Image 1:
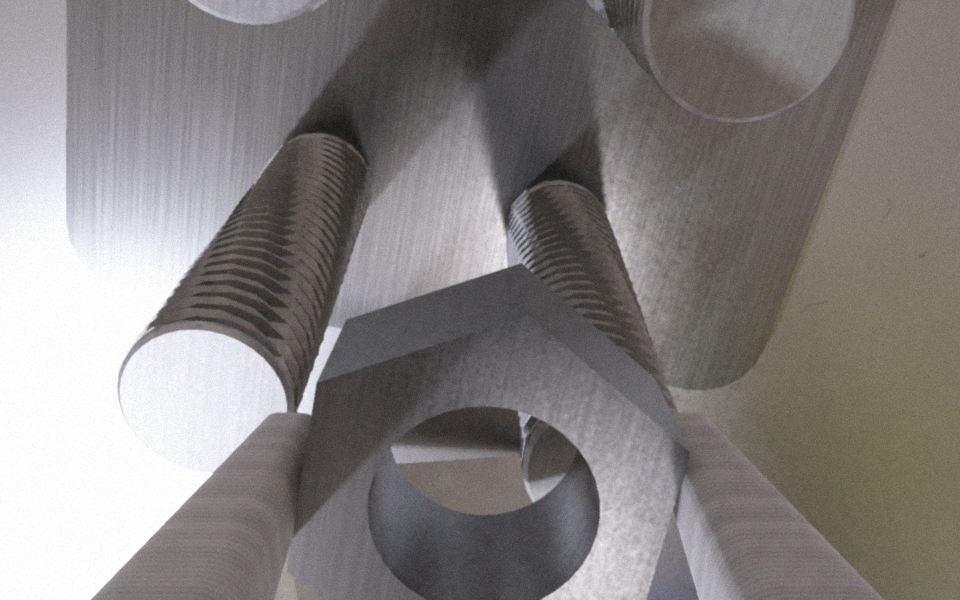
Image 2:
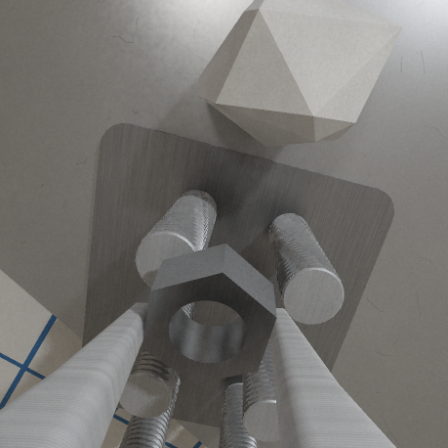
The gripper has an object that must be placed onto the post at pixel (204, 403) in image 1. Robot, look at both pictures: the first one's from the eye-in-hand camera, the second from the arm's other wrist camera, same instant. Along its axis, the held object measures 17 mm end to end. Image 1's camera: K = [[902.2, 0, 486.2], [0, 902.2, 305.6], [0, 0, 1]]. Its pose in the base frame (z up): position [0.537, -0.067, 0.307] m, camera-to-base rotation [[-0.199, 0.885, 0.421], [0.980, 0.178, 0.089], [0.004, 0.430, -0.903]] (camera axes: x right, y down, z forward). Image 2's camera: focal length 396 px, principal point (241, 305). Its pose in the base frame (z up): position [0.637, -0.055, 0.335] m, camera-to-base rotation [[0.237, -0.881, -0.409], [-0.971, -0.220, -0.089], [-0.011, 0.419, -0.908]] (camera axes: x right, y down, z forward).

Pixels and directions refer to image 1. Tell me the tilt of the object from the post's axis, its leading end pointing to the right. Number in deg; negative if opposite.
2.5
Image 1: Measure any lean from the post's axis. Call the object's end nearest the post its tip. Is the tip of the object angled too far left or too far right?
Too far right
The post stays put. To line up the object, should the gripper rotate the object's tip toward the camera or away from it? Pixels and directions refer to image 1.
Rotate the tip 7.7° toward the camera.
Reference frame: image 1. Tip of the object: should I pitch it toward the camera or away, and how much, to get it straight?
Toward, 7.7°
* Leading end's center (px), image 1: (484, 429)
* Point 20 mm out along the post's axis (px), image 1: (141, 521)
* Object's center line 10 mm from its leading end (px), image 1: (484, 475)
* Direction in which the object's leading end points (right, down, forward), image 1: [0.00, -0.30, 0.95]
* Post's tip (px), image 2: (313, 297)
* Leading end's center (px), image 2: (212, 298)
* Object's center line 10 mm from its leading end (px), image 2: (209, 318)
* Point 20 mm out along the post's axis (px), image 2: (324, 328)
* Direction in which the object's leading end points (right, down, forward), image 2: [0.01, -0.54, 0.84]
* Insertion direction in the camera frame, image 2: [0.01, -0.42, 0.91]
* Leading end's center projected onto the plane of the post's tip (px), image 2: (213, 292)
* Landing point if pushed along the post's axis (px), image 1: (484, 405)
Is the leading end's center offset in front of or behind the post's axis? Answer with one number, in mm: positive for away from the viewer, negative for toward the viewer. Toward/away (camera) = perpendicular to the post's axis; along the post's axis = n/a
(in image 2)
-5.1
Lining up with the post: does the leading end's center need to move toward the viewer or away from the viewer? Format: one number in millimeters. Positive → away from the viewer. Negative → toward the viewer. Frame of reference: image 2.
5.1
